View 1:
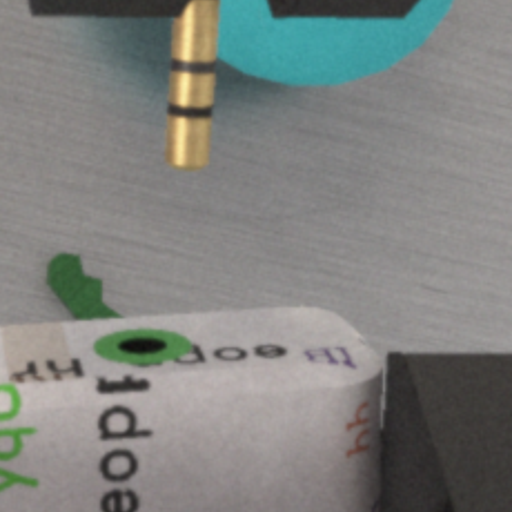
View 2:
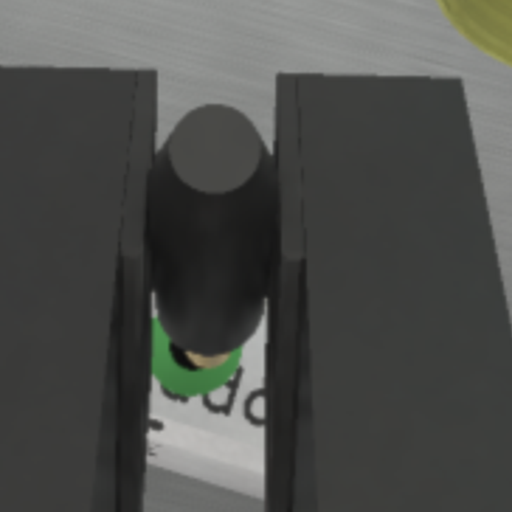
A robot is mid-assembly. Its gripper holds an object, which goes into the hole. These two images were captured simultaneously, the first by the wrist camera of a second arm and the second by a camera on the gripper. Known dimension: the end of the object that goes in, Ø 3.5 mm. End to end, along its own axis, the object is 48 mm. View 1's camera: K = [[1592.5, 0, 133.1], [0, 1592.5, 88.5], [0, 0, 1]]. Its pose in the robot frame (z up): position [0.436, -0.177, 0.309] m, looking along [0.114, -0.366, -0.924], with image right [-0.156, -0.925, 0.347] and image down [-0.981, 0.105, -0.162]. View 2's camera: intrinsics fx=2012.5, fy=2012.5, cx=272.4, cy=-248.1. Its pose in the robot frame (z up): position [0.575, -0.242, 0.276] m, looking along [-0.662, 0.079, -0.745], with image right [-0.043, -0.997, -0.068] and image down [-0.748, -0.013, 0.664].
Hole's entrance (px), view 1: (142, 346)
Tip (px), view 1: (186, 167)
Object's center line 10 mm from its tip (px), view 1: (194, 41)
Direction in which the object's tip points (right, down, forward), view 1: [-0.06, 0.98, 0.16]
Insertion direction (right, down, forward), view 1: [0.02, 0.98, 0.20]
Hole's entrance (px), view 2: (193, 345)
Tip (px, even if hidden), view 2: (208, 345)
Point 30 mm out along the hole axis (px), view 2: (156, 246)
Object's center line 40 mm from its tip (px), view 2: (213, 189)
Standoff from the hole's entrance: 15 mm
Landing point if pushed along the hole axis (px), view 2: (223, 388)
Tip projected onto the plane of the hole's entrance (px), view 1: (189, 354)

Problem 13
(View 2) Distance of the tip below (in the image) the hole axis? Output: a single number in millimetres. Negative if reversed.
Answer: 3

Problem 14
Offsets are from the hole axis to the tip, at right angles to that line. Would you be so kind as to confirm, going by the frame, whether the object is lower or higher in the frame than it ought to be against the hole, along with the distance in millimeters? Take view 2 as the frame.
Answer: Lower, 3 mm

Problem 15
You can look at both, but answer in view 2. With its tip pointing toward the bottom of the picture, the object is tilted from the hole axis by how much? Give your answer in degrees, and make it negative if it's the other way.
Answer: 0

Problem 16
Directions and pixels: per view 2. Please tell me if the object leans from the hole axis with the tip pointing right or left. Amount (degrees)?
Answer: Left, 5 degrees
